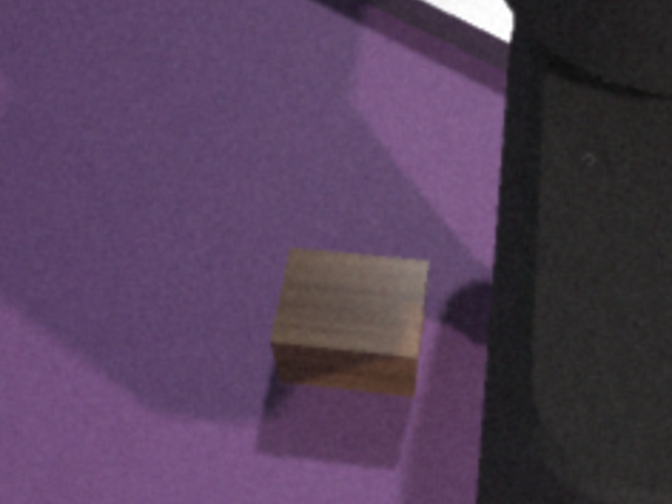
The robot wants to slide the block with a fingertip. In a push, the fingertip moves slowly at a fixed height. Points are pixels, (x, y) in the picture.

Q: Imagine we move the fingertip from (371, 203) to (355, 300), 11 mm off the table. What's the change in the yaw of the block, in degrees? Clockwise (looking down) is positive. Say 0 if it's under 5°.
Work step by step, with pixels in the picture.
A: In the picture, it goes mostly down.
The center of mass is at (352, 323).
The push's line passes through the center of mass.
Pushing down, through the center of mass, slides it with almost no turn.
Answer: 0
